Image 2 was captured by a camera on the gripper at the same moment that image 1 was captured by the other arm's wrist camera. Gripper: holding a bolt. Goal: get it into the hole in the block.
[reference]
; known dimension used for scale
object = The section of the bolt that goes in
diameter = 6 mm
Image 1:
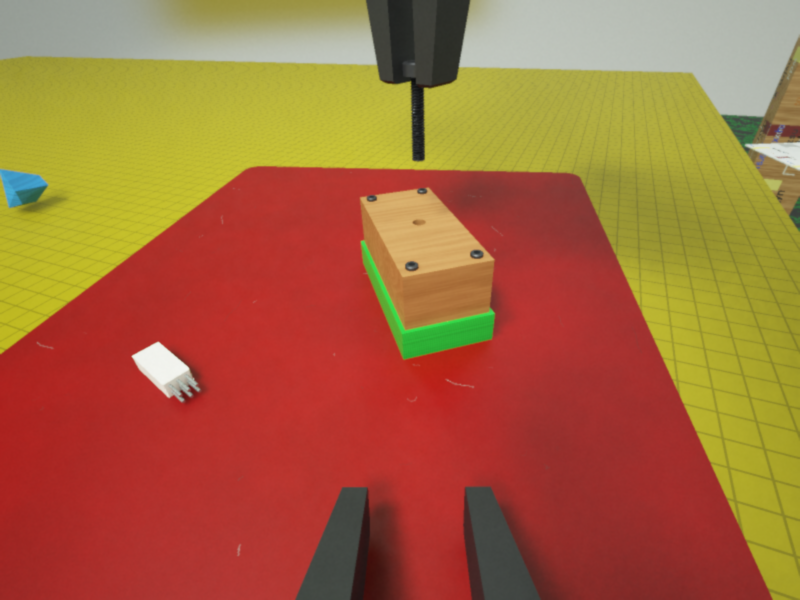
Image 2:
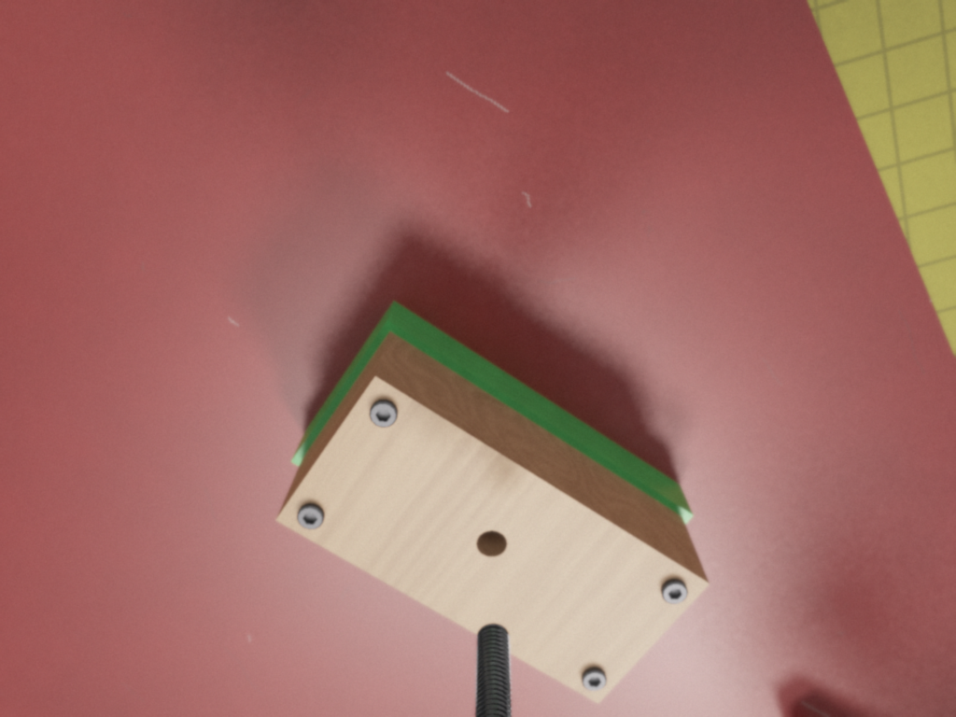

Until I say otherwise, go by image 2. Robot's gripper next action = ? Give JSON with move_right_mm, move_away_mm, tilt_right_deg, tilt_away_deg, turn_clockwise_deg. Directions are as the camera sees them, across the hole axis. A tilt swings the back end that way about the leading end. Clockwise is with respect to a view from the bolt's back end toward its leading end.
{"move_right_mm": -0.1, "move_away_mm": 0.2, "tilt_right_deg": 0, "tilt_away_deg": 1, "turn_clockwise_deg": 0}
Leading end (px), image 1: (418, 159)
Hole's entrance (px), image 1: (419, 222)
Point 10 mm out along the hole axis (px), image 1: (418, 202)
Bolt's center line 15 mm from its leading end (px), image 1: (417, 123)
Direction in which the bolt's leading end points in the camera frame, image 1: [0.03, 0.81, 0.58]
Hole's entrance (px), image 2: (491, 543)
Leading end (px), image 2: (493, 636)
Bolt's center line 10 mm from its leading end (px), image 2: (493, 674)
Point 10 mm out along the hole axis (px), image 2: (492, 571)
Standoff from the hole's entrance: 30.1 mm
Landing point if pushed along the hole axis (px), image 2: (492, 542)
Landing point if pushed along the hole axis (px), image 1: (419, 222)
